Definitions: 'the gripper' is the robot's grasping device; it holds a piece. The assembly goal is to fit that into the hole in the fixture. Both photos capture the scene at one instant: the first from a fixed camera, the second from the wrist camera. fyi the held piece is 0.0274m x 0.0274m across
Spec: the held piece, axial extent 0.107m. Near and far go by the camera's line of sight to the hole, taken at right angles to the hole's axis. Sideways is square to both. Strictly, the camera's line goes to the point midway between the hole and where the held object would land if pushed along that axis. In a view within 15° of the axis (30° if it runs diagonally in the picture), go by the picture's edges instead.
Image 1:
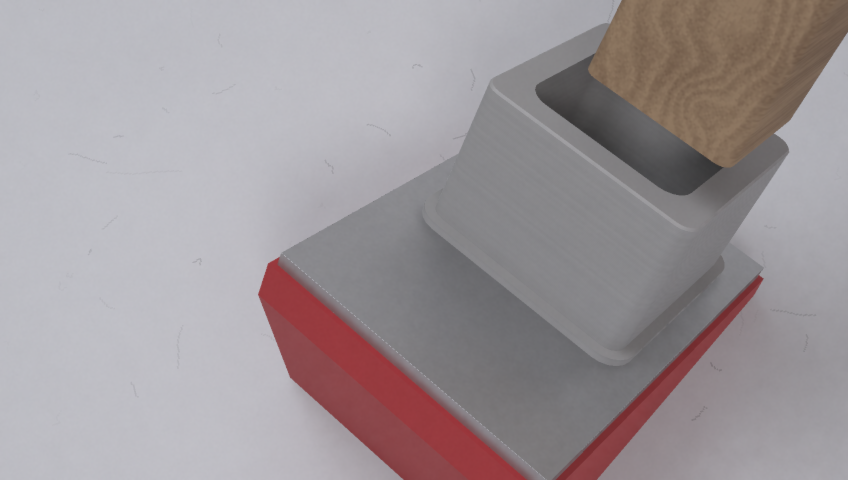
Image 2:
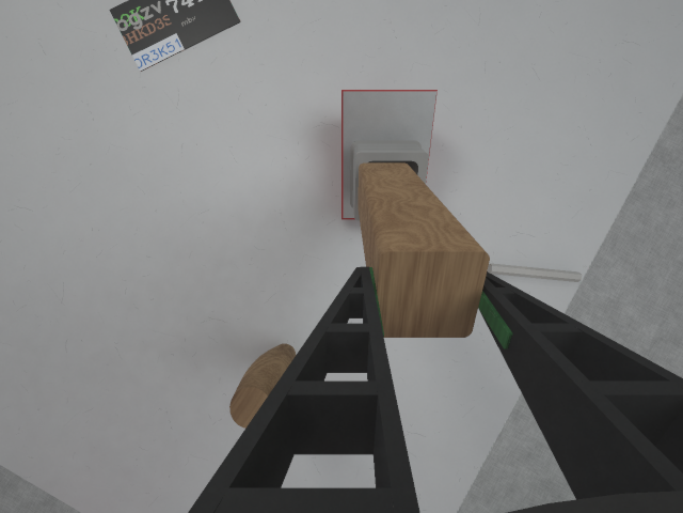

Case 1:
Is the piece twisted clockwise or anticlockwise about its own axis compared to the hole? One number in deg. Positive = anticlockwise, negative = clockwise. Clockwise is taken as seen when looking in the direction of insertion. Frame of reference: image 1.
0
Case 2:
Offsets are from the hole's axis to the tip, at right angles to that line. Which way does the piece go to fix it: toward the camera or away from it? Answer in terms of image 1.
Away from the camera, 4.0 mm.
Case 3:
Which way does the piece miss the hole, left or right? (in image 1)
right
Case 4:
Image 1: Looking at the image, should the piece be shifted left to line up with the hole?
Yes
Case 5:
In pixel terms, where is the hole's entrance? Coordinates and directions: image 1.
(646,115)
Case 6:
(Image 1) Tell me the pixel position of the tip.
(692,93)
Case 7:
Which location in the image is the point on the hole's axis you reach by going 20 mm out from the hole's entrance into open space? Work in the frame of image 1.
(700,17)
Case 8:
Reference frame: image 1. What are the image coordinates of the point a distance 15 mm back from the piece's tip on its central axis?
(736,16)
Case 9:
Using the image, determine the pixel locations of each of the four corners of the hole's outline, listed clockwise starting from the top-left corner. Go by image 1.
(525,90), (617,41), (759,139), (679,202)
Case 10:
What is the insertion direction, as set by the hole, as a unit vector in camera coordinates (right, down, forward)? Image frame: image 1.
[-0.31, 0.71, 0.64]
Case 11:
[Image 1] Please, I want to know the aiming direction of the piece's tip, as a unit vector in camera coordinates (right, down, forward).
[-0.31, 0.71, 0.64]
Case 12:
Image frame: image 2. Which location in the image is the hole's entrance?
(390,188)
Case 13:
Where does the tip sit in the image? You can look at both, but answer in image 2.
(382,188)
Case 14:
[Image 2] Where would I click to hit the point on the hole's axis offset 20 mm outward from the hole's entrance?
(395,198)
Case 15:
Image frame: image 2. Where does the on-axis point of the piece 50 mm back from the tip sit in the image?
(396,220)
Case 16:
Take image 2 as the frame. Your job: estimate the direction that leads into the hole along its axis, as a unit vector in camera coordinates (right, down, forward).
[0.00, -0.46, 0.89]
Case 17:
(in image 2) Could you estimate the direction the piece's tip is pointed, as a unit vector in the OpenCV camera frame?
[0.00, -0.46, 0.89]
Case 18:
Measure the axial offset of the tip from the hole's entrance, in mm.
9.7 mm
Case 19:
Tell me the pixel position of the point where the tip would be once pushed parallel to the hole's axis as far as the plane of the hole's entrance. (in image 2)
(380,183)
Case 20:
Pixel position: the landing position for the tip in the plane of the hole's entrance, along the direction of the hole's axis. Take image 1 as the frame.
(665,139)
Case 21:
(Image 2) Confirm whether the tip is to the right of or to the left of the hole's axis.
left
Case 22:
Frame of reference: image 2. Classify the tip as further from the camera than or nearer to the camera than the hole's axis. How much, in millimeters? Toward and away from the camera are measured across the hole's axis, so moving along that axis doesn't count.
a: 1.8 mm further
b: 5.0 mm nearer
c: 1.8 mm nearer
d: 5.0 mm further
b
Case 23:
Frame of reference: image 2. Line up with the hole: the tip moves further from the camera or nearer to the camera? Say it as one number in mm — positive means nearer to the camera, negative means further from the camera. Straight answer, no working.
-5.0
